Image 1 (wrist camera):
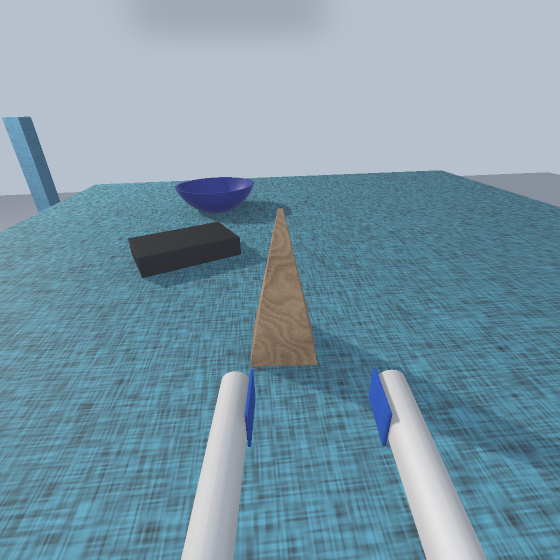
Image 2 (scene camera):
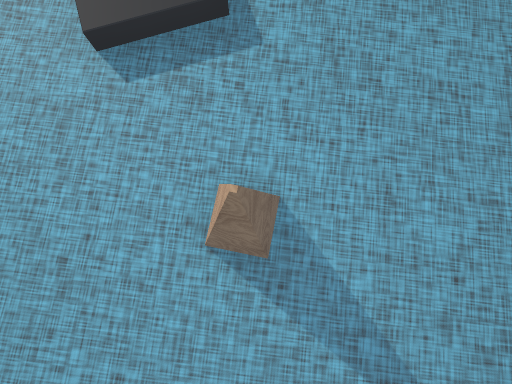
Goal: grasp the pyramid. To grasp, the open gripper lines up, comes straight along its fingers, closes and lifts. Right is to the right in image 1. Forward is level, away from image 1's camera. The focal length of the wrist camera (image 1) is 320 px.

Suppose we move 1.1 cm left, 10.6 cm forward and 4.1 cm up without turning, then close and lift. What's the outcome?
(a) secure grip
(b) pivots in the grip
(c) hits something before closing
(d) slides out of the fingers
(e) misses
a

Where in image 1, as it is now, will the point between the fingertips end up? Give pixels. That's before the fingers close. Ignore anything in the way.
(280, 201)

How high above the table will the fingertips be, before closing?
10.2 cm
